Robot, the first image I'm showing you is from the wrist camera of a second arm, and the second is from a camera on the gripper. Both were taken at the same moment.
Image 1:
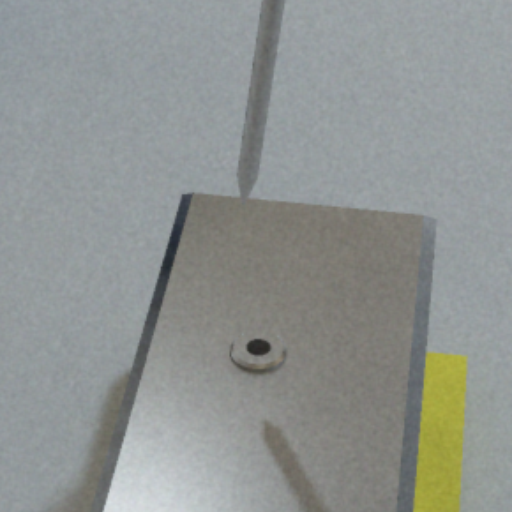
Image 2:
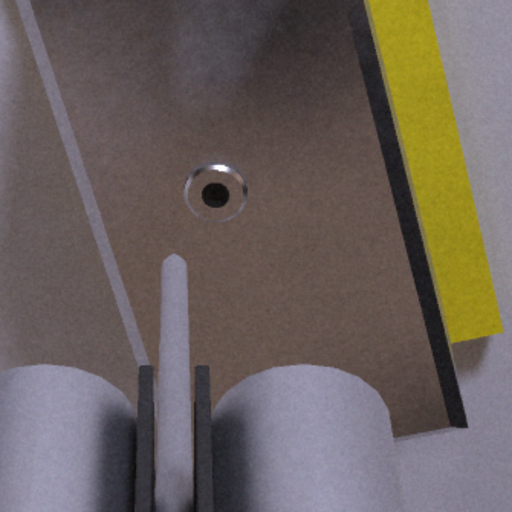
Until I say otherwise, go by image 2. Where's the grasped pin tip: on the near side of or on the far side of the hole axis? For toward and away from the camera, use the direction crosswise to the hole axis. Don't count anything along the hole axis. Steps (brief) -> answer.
Image 2: tip at (174, 255), hole at (215, 195)
Image 1: tip at (243, 204), hole at (258, 347)
Let g be the gap along the axis, d the offset away from image 2's camera, and s the offset to the right in image 2
s ≈ -3.3 mm
In image 2 it looks 6.0 mm out along the axis: 0.42 g + 0.91 d + 0.02 s = 6.0
In image 1 it looks 16.1 mm out along the axis: 0.75 g - 0.58 d - 0.33 s = 16.1
Solving: g = 18.5 mm, d = -1.9 mm
Answer: near side
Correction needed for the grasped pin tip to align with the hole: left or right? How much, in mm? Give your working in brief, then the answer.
Tip at (174, 255), hole at (215, 195)
Gap along the axis ≈ 18.6 mm
Pushed straight in, it lands at (186, 174)
Its miss has a component of 31.0 px left
Scale that way ≈ 9.37 px/mm
Offset = 31.0 / 9.37 = 3.3 mm
Answer: right, 3.3 mm
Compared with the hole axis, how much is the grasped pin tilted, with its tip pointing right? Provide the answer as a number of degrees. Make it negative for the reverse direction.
-3
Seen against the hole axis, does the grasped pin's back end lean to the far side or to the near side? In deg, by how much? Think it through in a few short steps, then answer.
If it were straight, the grasped pin would be seen about 28° from end-on
It's seen about 19° from end-on
Its back end leans 28 - 19 = 9° to the near side, so its tip points to the far side
Answer: near side, 9°
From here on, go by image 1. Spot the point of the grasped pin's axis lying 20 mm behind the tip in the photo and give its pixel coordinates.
(267, 39)
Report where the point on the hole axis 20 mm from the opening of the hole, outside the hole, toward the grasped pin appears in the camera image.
(260, 212)
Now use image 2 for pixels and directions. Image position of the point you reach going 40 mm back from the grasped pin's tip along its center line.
(174, 451)
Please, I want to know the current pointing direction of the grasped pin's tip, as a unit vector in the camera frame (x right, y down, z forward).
[0.00, -0.22, 0.97]
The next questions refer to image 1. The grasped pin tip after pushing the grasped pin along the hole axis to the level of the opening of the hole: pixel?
(242, 328)
